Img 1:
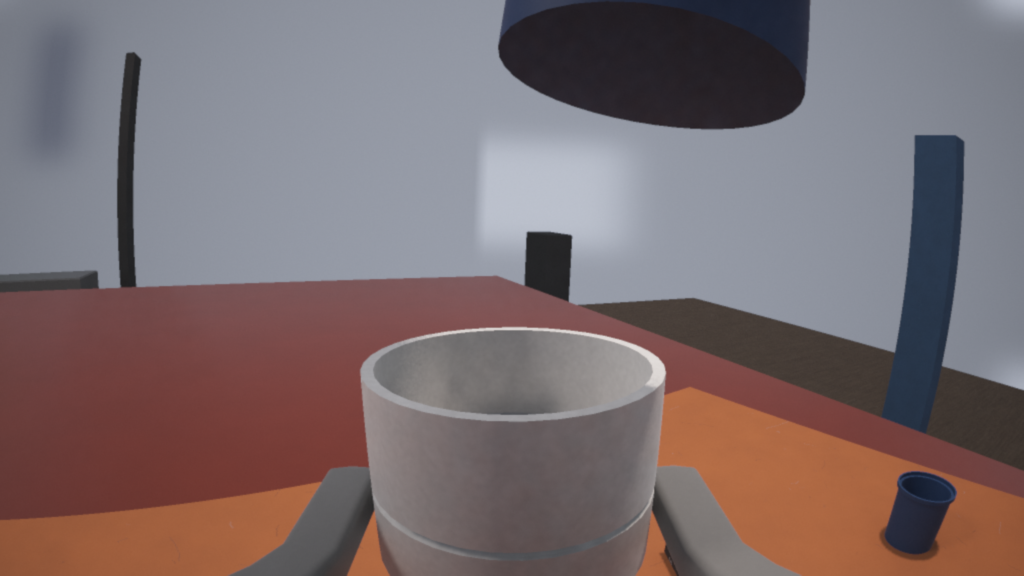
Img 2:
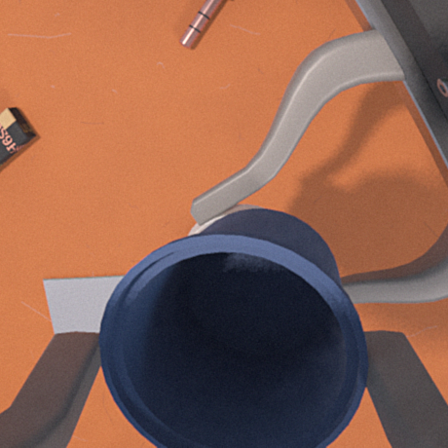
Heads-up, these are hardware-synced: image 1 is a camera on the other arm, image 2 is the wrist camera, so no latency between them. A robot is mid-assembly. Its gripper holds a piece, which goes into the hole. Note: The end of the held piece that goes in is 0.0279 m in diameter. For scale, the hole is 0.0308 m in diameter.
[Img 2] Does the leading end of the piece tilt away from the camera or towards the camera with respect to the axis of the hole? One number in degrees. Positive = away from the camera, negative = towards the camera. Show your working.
Leading end at [260, 286]
30 mm back along its center line: [229, 364]
If it were straight, that would be at [273, 385]
The difference has a component of 21.6 px towards the camera
At about 6.65 px/mm, that's 21.6 / 6.65 = 3.2 mm
Its tail end leans asin(3.2 / 30) = 6° that way, so its leading end points away from the camera
Answer: 6
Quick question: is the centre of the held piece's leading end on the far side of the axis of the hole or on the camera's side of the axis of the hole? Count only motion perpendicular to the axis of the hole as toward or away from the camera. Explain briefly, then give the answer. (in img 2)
Img 2: leading end at [260, 286], hole at [243, 297]
Img 1: leading end at [650, 79], hole at [512, 361]
Let g be the gap along the axis, d the offset away from img 2's camera, and s the offset to the right in img 2
s ≈ 3.4 mm
In img 2 it looks -1.7 mm out along the axis: 0.43 g + 0.9 d - 0.03 s = -1.7
In img 1 it looks 24.7 mm out along the axis: 0.96 g + 0.13 d - 0.26 s = 24.7
Solving: g = 28.8 mm, d = -15.5 mm
Answer: camera's side
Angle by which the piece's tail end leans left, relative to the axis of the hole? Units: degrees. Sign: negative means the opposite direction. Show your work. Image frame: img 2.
Leading end at [260, 286]
30 mm back along its center line: [229, 364]
If it were straight, that would be at [273, 385]
The difference has a component of 42.5 px left
At about 8.27 px/mm, that's 42.5 / 8.27 = 5.1 mm
Its tail end leans asin(5.1 / 30) = 10° that way, so its leading end points right
Answer: 10
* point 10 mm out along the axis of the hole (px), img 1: [512, 272]
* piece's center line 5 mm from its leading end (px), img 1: [656, 31]
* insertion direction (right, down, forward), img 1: [0.00, 0.99, 0.15]
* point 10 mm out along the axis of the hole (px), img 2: [245, 316]
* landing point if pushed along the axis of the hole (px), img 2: [252, 234]
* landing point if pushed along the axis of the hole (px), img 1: [643, 390]
